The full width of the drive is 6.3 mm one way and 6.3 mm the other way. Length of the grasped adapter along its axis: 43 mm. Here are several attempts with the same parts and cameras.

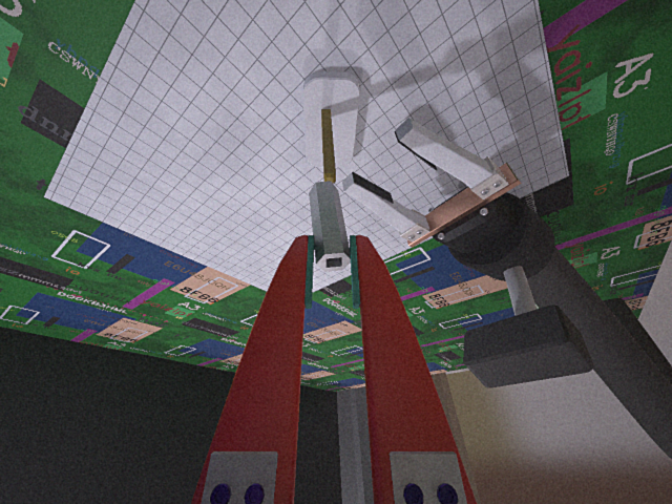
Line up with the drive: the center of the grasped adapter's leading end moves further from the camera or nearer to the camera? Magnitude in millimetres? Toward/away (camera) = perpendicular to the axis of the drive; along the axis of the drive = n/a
1.4 mm further
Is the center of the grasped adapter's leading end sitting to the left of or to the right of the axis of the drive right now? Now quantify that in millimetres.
3.6 mm left
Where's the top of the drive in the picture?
(330, 180)

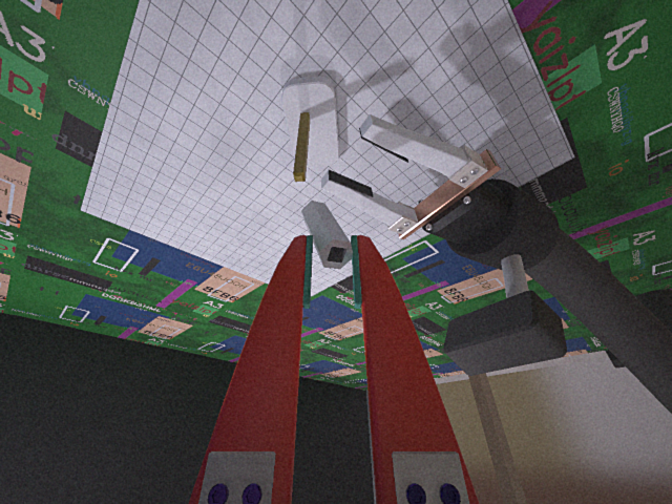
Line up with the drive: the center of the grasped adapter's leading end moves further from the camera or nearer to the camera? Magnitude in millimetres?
2.2 mm nearer
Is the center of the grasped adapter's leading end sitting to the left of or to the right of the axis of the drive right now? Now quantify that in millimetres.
9.7 mm right
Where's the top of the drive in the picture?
(299, 178)

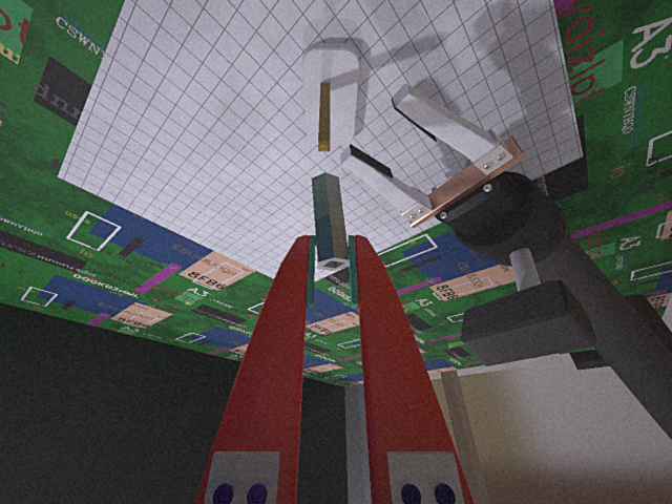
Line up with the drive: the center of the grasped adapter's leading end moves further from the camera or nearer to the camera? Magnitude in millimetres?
3.5 mm nearer
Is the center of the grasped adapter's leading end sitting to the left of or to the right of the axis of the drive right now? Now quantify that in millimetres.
0.6 mm right
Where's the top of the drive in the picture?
(324, 147)

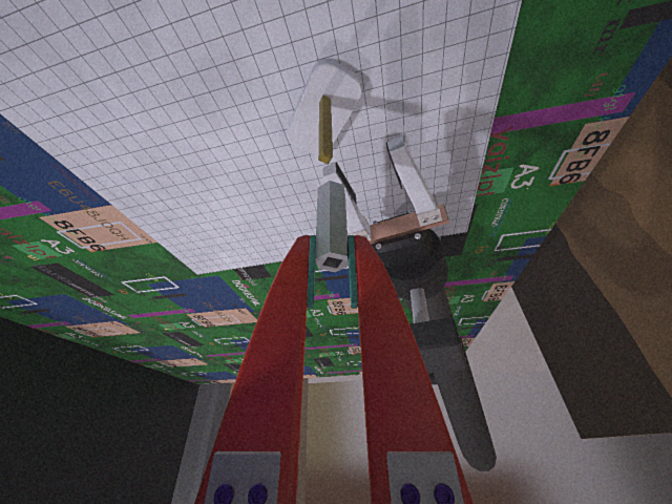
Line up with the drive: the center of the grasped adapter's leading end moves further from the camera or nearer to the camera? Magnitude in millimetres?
0.3 mm nearer
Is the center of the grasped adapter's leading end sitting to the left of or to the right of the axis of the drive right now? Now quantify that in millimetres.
2.9 mm right
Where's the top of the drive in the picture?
(325, 159)

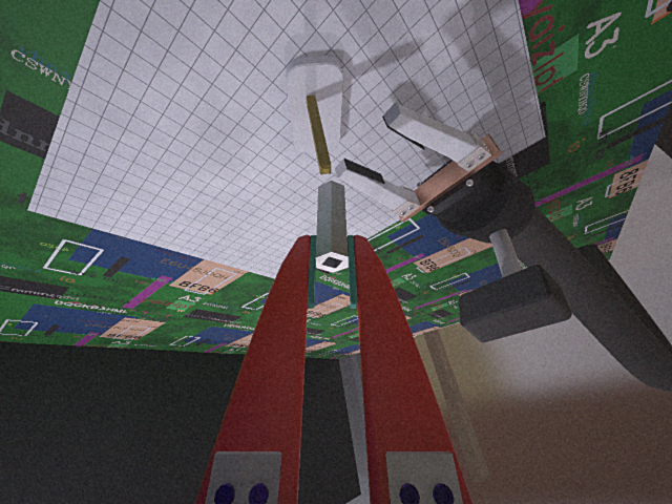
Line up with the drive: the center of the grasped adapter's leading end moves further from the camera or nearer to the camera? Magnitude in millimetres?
3.6 mm further
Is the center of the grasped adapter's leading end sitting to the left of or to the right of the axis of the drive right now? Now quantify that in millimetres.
0.6 mm right
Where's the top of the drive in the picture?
(326, 171)

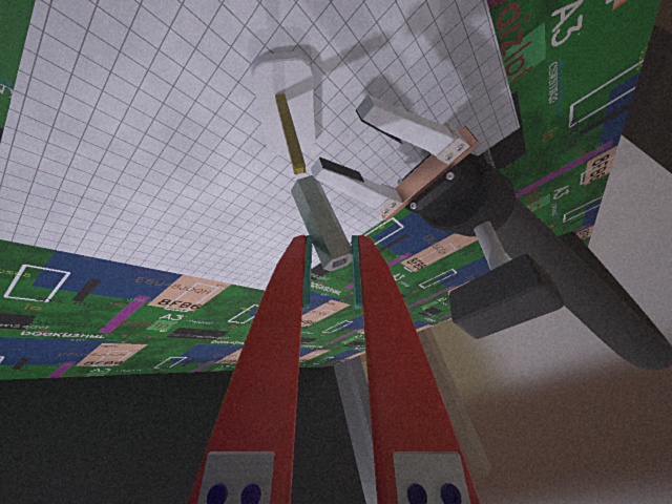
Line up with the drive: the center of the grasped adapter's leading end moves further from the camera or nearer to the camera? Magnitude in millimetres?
2.4 mm further
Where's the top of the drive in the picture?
(300, 170)

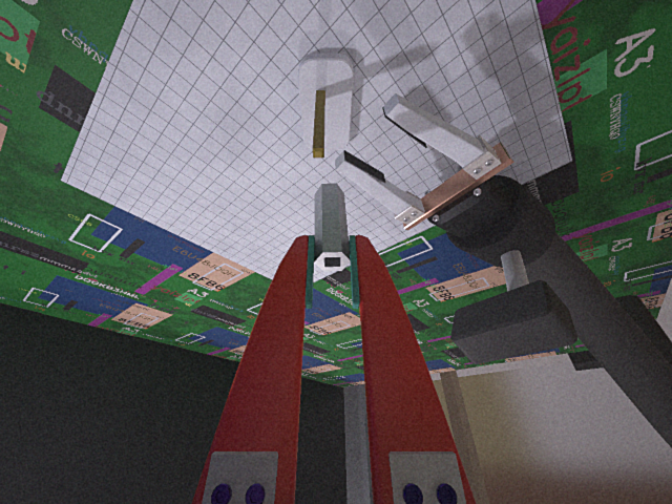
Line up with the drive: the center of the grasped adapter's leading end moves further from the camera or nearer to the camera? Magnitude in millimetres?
4.8 mm nearer
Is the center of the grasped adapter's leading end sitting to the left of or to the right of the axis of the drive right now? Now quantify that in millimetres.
6.2 mm right
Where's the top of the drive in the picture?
(318, 154)

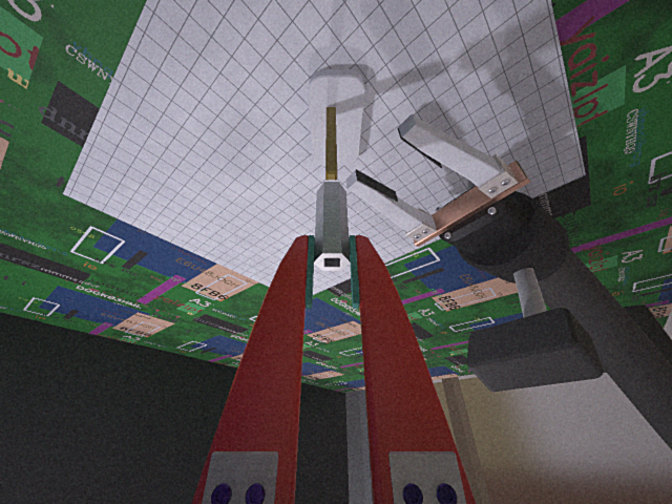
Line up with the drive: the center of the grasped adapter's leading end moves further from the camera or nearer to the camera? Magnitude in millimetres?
0.0 mm
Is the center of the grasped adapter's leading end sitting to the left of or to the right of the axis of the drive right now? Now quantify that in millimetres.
0.0 mm
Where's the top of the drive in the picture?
(331, 177)
